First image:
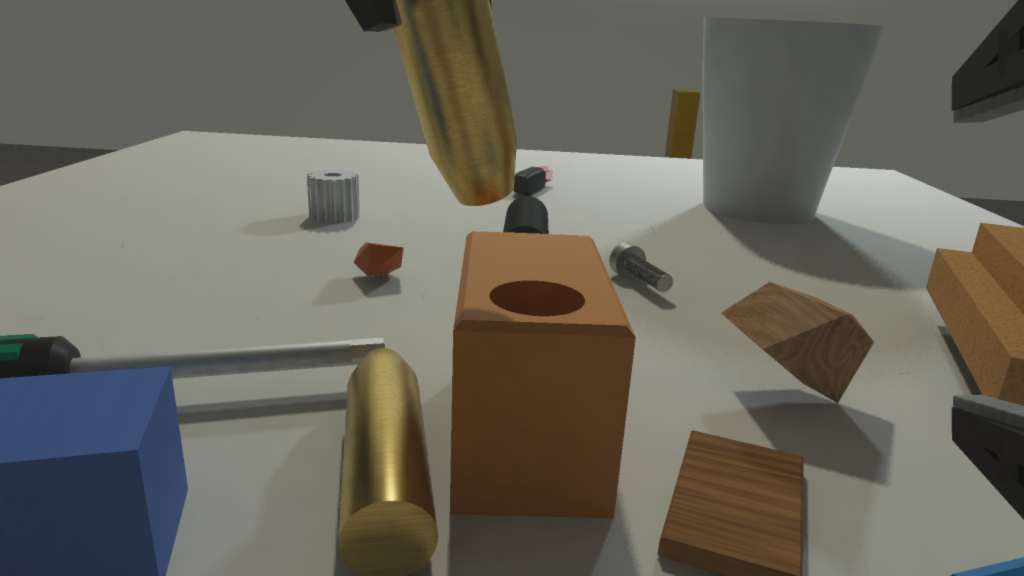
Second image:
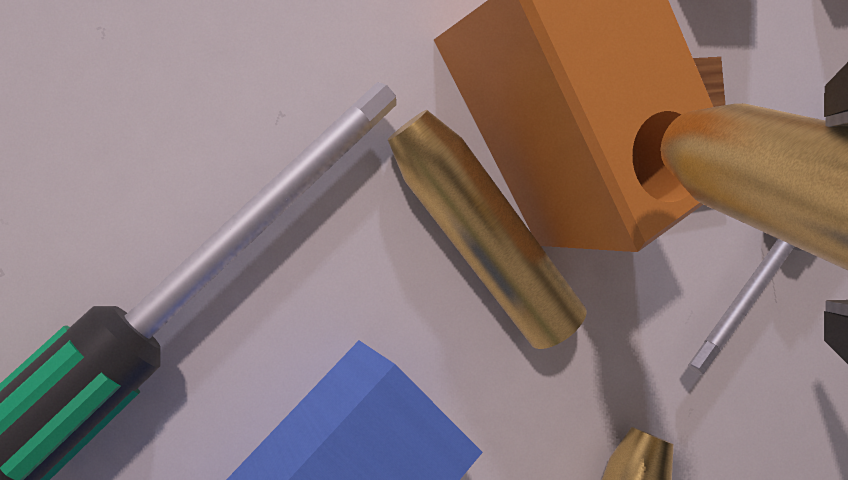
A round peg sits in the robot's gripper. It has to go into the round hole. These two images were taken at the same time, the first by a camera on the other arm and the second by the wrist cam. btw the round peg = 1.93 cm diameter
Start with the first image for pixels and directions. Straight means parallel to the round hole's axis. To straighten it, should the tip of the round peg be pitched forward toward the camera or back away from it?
The tip should be pitched forward toward the camera.

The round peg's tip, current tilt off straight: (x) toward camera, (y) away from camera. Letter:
y

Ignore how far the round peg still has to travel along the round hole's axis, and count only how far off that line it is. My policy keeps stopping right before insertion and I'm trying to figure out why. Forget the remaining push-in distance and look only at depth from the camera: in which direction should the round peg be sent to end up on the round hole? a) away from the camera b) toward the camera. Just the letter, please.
b

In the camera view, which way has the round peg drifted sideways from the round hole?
To the left

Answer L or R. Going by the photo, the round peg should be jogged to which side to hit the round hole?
R

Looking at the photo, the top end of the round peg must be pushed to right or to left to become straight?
right

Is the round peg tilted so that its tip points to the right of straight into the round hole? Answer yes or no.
yes

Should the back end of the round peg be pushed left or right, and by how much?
Right, 14°
